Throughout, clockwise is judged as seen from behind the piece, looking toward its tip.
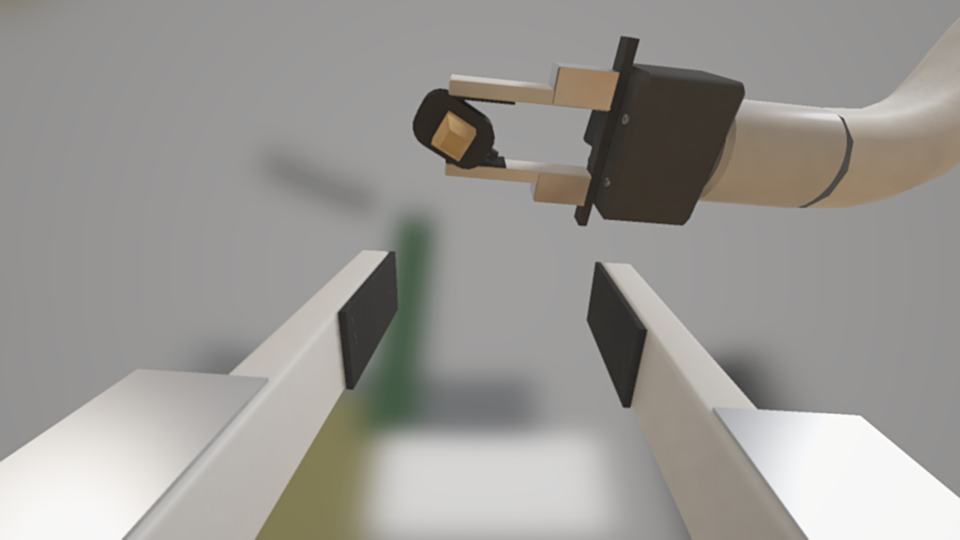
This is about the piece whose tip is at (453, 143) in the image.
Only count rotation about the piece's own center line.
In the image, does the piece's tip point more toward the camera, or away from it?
Toward

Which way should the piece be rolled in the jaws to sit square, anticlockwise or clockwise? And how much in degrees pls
Clockwise, 28 degrees
